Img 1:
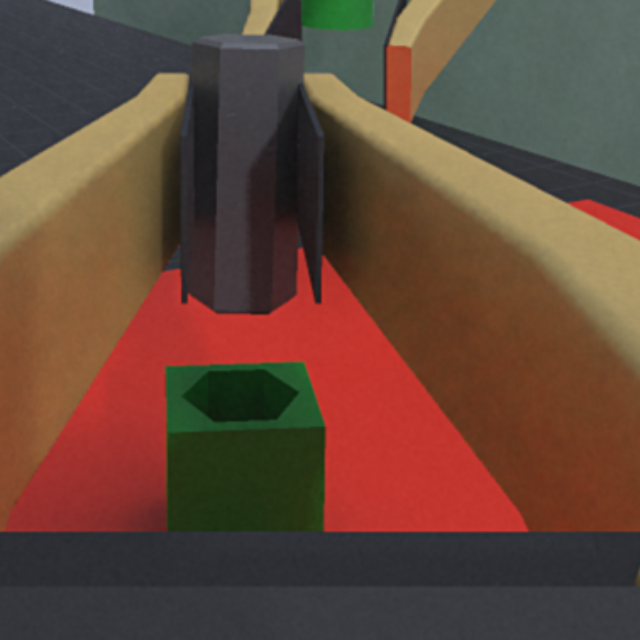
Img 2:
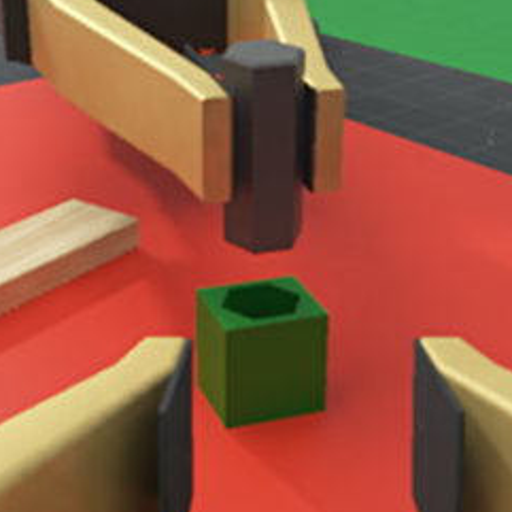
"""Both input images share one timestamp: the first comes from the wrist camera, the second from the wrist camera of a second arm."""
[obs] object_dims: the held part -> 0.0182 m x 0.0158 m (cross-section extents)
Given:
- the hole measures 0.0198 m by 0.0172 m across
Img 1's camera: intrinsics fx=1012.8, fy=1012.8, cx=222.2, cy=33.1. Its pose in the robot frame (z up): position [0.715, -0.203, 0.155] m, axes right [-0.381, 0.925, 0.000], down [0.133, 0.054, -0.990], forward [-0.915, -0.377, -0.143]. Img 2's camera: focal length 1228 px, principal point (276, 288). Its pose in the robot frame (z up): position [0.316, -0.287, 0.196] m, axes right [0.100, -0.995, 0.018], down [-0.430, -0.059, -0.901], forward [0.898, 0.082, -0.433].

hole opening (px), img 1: (240, 394)
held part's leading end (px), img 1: (241, 298)
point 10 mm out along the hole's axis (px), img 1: (240, 337)
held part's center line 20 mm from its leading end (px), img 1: (244, 179)
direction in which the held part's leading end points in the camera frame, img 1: [-0.02, 1.00, 0.10]
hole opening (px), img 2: (261, 301)
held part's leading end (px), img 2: (263, 238)
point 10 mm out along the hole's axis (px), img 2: (261, 261)
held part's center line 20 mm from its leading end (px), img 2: (263, 155)
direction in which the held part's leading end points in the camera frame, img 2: [-0.01, 0.88, 0.48]
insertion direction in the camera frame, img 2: [-0.02, 0.90, 0.43]
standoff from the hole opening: 16.2 mm
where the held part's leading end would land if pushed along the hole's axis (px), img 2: (262, 303)
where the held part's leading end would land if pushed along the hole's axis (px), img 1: (241, 390)
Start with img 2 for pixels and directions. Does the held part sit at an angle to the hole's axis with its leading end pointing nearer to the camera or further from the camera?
further
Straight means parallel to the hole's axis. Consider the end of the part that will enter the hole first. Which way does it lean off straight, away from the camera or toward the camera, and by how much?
Away from the camera, 3.0°
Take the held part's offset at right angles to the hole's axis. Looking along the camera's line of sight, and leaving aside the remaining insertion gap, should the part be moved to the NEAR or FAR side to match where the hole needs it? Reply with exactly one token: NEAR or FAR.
FAR
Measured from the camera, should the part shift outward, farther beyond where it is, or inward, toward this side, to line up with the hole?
Outward
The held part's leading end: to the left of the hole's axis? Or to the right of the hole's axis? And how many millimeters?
right, 0.3 mm
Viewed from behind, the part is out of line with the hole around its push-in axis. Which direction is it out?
Clockwise
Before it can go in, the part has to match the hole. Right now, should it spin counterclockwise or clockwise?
counterclockwise
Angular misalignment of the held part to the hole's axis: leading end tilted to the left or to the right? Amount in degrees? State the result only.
right, 0.5 deg
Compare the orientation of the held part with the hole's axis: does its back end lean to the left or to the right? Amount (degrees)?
left, 0.5 deg
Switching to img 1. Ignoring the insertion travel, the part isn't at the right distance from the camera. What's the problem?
It's too far from the camera.
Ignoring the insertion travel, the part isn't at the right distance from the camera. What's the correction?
Bring it closer to the camera.
